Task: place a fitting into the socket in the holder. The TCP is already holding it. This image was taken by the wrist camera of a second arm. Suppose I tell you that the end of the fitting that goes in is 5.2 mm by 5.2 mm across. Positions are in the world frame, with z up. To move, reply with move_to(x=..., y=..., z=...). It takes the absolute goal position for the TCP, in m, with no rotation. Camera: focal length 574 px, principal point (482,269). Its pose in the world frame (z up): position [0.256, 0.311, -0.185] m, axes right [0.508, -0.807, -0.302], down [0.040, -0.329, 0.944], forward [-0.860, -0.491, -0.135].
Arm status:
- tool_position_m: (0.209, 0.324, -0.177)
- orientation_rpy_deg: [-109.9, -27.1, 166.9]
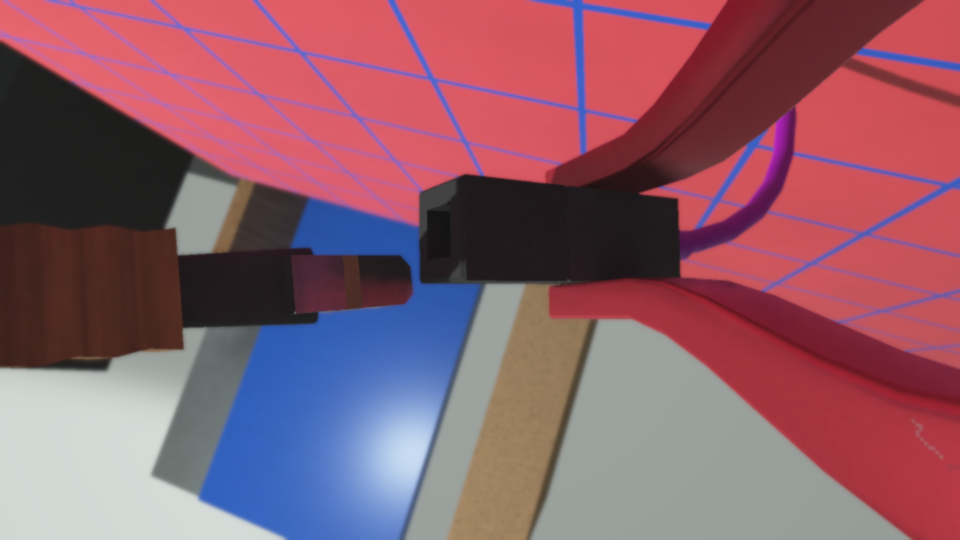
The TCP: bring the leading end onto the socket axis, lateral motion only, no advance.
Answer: move_to(x=0.214, y=0.326, z=-0.182)
